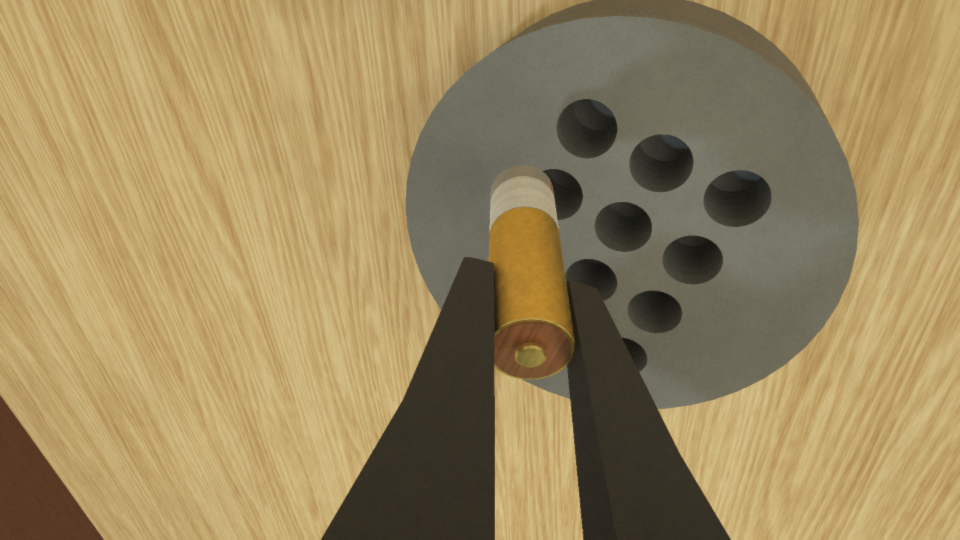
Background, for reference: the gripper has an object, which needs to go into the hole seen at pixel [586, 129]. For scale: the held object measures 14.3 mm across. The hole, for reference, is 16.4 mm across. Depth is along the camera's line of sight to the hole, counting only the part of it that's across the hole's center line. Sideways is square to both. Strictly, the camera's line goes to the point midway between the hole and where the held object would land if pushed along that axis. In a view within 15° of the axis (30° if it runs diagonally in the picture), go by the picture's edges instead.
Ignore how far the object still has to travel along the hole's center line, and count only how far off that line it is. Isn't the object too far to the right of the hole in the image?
No

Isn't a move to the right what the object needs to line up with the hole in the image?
Yes

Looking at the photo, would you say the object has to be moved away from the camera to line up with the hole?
No

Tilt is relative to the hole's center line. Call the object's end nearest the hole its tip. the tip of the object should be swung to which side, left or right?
right

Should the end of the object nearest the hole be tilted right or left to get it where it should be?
right
